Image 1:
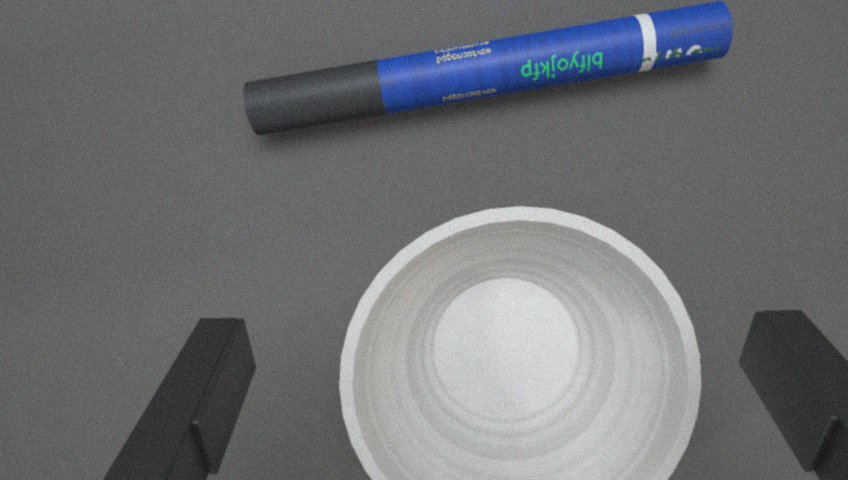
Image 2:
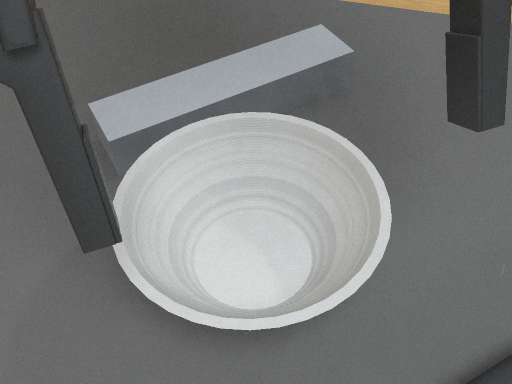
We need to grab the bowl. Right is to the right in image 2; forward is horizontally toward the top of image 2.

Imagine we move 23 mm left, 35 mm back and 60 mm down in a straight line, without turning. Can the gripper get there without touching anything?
No.
